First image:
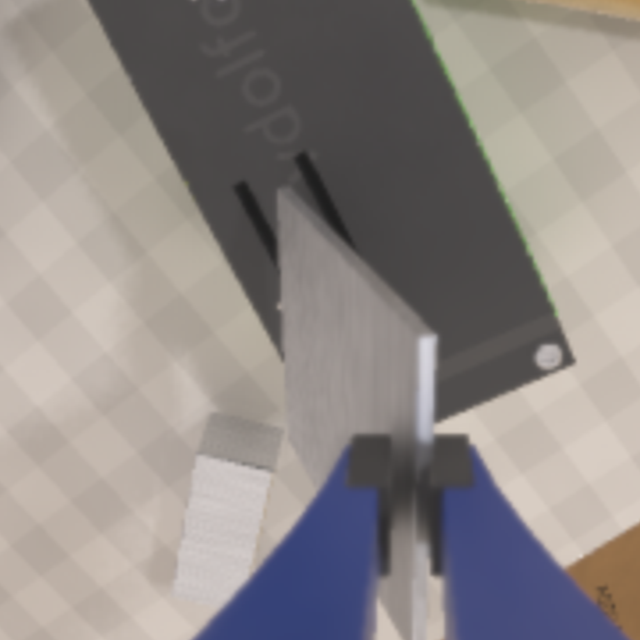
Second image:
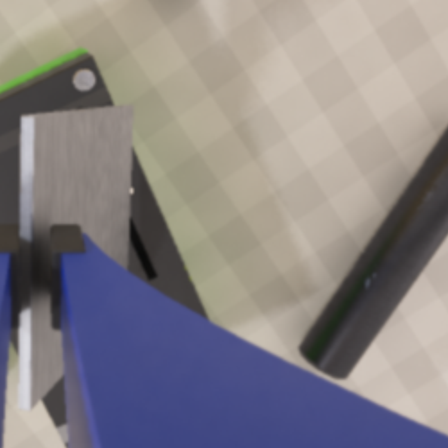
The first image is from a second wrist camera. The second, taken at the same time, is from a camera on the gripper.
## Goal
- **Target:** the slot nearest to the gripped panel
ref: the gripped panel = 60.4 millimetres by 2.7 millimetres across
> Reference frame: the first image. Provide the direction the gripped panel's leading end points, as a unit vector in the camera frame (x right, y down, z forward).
[-0.37, -0.42, 0.83]
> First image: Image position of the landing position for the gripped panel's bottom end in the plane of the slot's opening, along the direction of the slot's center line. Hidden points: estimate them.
(293, 298)
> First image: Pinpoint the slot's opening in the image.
(300, 298)
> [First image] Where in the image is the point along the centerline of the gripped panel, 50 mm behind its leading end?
(362, 425)
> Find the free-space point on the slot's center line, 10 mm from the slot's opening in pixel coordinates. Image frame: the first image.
(296, 312)
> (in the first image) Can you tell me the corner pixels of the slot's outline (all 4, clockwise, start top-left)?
(232, 186), (245, 179), (365, 403), (352, 409)
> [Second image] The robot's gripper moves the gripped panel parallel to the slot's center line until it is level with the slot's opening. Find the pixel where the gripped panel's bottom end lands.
(120, 196)
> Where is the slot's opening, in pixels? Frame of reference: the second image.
(116, 196)
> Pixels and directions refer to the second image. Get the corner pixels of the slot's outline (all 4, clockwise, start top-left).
(71, 111), (81, 106), (158, 277), (148, 281)
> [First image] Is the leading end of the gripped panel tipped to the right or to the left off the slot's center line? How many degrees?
Left, 21 degrees
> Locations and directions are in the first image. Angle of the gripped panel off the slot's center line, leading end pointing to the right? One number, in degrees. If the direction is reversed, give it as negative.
-21
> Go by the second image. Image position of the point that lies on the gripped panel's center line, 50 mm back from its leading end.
(72, 240)
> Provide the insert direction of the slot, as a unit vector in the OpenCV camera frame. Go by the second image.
[0.01, -0.25, 0.97]
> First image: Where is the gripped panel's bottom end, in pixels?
(287, 319)
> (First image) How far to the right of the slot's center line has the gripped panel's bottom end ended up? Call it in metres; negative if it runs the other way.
-0.0014
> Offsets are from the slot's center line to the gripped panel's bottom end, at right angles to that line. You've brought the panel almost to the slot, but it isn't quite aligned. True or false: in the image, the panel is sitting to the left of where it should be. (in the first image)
True
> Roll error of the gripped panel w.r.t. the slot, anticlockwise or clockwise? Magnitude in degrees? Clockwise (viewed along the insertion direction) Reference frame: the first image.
Clockwise, 25 degrees
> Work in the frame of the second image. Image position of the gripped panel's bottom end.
(125, 206)
